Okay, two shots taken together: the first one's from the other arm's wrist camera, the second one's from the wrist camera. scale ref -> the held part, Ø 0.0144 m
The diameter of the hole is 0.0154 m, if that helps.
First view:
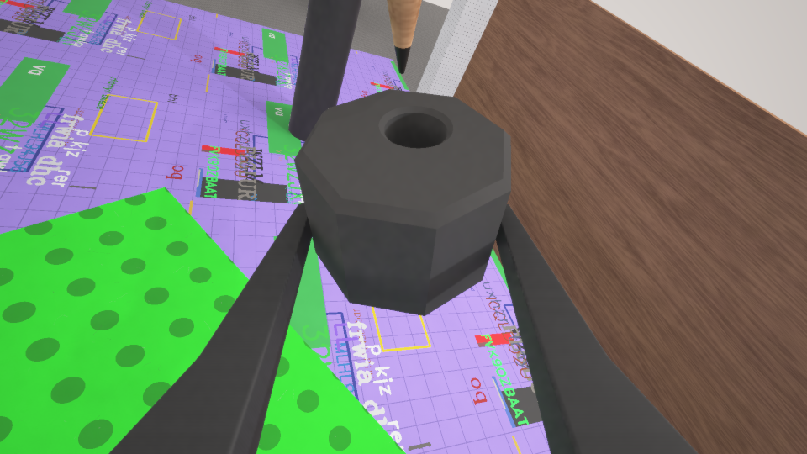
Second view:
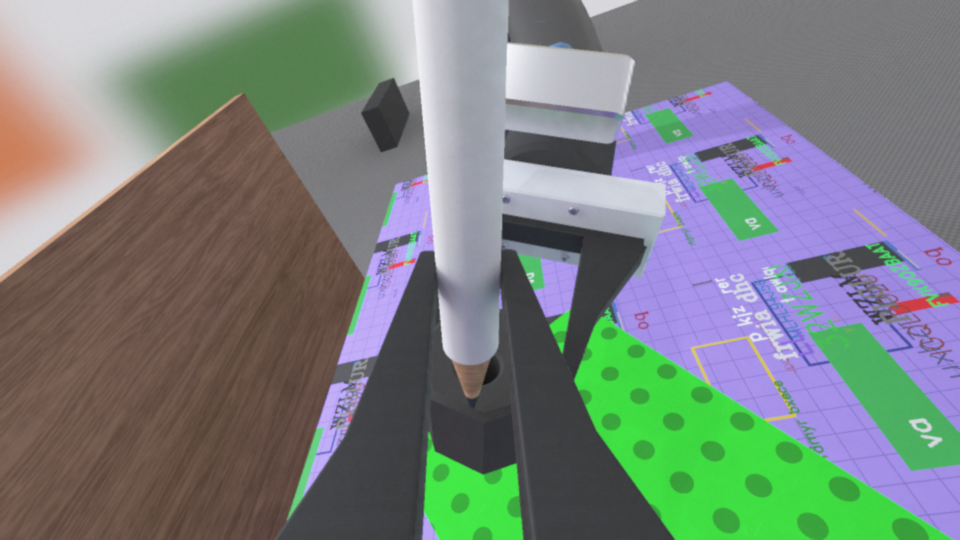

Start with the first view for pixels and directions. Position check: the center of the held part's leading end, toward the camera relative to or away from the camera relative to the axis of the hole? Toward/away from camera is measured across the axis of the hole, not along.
Away

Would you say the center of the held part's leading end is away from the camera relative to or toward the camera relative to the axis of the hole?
Away

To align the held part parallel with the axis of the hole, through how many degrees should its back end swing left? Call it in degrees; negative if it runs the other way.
1

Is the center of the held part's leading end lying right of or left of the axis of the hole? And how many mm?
Left, 4.1 mm

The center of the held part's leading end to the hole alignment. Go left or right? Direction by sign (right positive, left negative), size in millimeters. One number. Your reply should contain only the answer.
4.1
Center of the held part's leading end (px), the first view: (401, 72)
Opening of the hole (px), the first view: (416, 125)
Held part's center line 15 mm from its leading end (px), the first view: (403, 10)
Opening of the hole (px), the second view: (477, 364)
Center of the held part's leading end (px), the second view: (472, 406)
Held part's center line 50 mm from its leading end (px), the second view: (468, 281)
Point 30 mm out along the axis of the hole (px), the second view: (477, 300)
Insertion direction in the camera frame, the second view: [0.00, 0.77, 0.64]
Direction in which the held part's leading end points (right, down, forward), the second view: [0.01, 0.77, 0.64]
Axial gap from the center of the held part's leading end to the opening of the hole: 4.0 mm
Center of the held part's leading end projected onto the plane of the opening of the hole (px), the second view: (472, 413)
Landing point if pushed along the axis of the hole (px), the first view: (401, 86)
